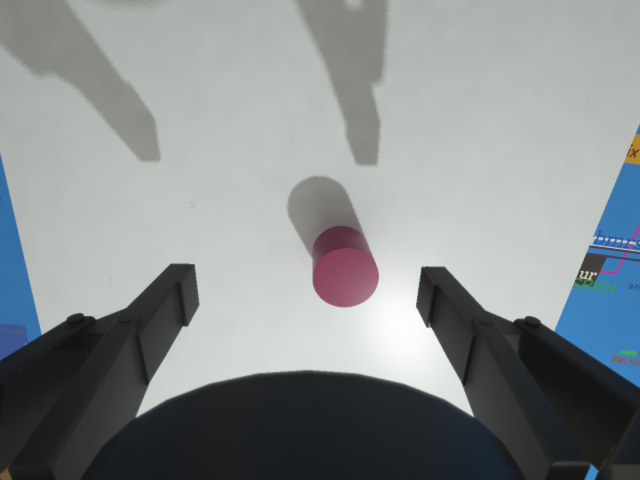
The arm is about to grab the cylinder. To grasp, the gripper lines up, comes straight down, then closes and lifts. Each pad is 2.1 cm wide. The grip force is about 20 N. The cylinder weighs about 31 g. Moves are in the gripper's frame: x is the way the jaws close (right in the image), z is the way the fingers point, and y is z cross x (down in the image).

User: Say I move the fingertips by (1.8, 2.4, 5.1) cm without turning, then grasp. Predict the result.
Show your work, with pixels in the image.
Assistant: Open fingertips: (256, 278) and (417, 280)
Their height above the table: 1.0 cm
Way in: clear.
The fingers overlap it by 2.5 cm from their tips.
Width at the pads: 3.4 cm
Once gripped, the pads press on it about 10° from head-on.
Weight: about 31 g
Center of mass: (343, 264), 1.2 cm horizontally from the middle of where it's gripped
The pads can hold that.
Answer: It's held firmly, and lifts cleanly.

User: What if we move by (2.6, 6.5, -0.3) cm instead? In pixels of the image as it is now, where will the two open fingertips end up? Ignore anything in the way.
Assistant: (261, 401) and (453, 400)

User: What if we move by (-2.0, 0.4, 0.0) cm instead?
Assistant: (153, 292) and (374, 294)

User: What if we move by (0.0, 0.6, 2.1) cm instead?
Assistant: (211, 274) and (405, 276)
